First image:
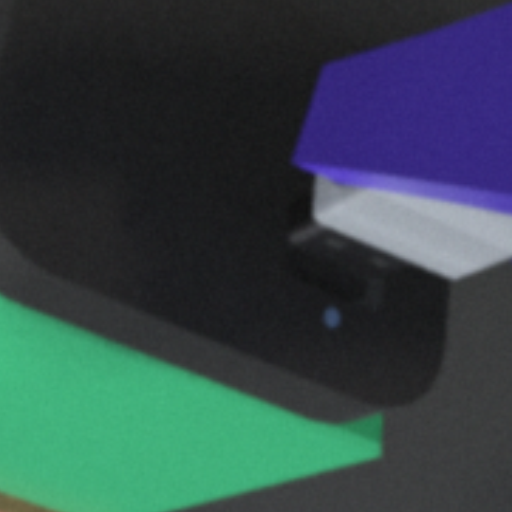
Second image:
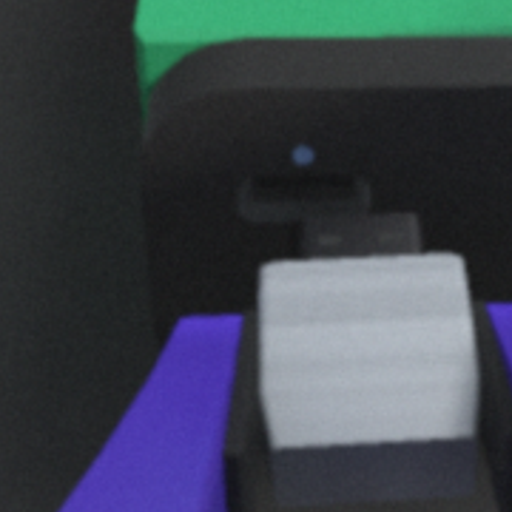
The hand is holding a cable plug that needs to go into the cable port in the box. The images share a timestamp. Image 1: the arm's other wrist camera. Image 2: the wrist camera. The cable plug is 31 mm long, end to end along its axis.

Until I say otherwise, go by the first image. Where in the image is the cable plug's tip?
(336, 239)

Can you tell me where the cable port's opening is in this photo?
(335, 271)

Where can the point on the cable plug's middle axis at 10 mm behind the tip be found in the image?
(399, 209)

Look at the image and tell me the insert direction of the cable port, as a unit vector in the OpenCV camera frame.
[-0.47, 0.30, 0.83]

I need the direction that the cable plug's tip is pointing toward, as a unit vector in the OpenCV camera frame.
[-0.47, 0.30, 0.83]

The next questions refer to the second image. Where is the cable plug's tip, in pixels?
(358, 235)

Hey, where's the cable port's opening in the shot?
(303, 198)

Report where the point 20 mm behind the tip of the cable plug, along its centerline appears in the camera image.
(368, 379)

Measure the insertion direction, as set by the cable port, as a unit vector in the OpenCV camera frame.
[-0.07, -0.58, 0.81]

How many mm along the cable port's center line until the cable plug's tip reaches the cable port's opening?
7 mm

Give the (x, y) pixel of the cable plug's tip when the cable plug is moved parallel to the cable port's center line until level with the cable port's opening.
(355, 193)

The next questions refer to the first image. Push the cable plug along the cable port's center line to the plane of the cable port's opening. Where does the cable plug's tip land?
(296, 258)

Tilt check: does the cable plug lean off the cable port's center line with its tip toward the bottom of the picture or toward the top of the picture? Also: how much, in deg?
0 degrees

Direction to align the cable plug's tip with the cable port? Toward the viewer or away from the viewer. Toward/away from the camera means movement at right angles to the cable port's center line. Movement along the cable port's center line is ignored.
Away

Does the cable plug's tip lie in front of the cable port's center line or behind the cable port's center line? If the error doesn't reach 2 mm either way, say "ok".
In front
